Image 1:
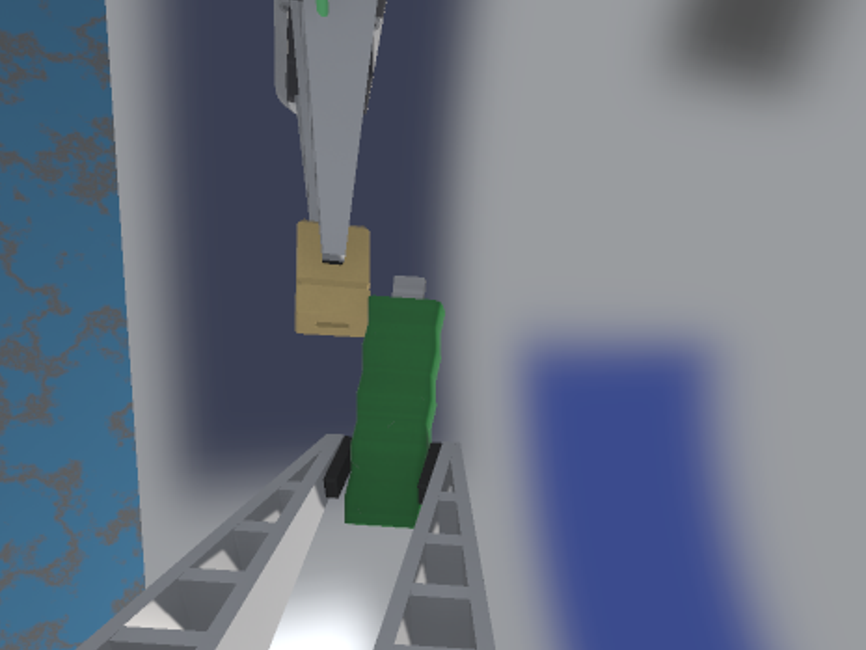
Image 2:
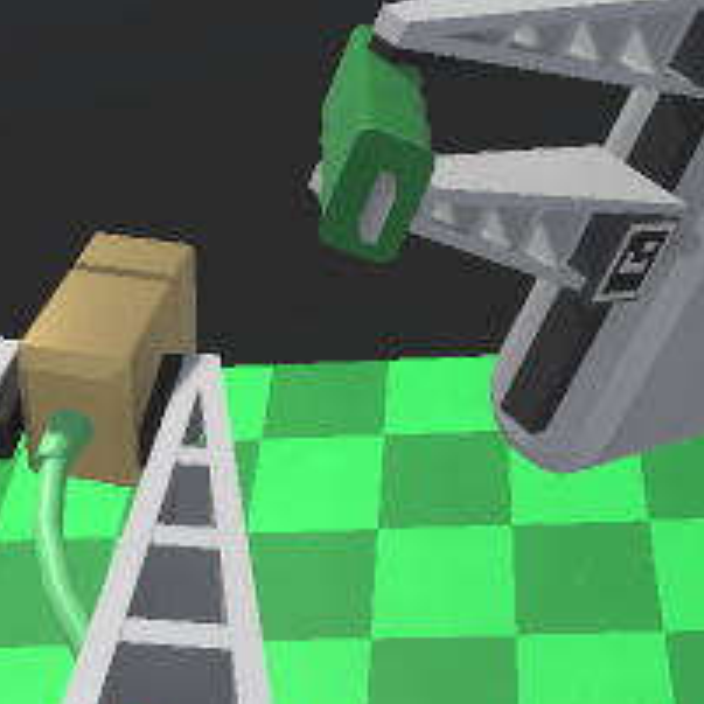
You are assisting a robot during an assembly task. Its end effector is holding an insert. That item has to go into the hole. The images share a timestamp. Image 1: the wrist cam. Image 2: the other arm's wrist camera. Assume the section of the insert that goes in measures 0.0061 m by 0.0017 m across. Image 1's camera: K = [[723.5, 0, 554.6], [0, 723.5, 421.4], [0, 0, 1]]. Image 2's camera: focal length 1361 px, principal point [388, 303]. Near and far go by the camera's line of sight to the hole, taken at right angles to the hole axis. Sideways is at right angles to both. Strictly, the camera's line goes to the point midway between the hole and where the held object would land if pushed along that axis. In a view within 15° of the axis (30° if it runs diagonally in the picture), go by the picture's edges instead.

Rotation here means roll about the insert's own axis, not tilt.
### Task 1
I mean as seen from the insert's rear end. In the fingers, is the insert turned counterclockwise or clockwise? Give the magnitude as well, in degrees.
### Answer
0°
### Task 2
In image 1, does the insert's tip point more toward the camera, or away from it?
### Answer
Away
